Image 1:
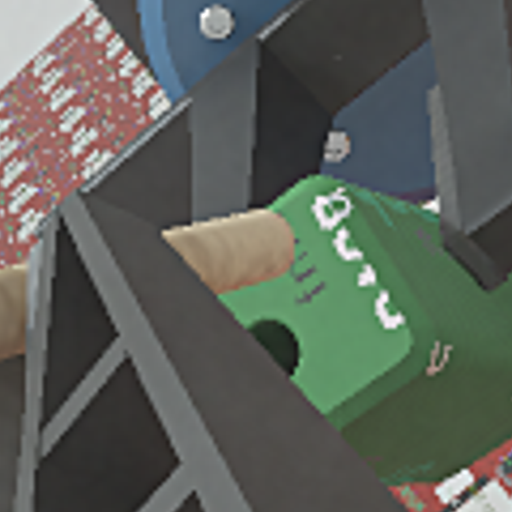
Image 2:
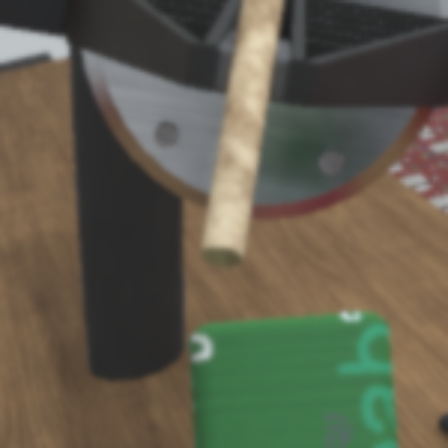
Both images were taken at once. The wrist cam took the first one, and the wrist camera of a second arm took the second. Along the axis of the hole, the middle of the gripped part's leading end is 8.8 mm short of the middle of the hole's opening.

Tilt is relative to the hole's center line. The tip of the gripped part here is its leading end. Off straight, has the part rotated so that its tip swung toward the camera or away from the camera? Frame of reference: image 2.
Toward the camera

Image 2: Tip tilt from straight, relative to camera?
9.0° toward the camera.

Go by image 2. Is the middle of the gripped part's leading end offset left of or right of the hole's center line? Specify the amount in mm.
left, 8 mm

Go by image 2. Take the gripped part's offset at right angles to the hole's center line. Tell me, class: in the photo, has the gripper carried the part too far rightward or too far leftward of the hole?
It has carried it too far leftward.

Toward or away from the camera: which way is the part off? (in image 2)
Toward the camera

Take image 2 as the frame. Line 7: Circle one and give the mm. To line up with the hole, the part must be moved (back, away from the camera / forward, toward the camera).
Back, away from the camera, 3 mm

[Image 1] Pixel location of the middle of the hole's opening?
[268, 353]

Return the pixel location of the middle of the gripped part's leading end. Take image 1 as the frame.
[264, 244]

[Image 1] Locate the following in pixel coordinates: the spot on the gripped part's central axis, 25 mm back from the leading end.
[29, 306]

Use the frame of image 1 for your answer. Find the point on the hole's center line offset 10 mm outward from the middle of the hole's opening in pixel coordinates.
[199, 346]

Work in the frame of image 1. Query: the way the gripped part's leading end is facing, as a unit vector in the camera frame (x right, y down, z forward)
[0.63, -0.16, 0.76]

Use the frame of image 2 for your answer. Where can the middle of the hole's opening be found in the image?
[294, 337]

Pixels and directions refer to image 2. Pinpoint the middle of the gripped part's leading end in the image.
[221, 256]

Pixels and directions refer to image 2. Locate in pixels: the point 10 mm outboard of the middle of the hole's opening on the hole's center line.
[288, 251]

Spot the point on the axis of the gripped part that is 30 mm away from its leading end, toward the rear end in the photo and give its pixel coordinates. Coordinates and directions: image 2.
[258, 30]

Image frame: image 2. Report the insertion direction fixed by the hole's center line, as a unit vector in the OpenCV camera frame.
[0.06, 0.99, -0.11]

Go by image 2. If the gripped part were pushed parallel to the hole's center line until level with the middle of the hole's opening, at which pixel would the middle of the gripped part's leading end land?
[226, 334]

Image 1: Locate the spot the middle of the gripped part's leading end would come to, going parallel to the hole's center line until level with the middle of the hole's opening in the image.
[322, 257]

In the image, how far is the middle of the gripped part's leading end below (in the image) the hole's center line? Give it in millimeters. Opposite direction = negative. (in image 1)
-8

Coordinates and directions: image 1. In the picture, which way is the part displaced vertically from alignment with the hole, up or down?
Up
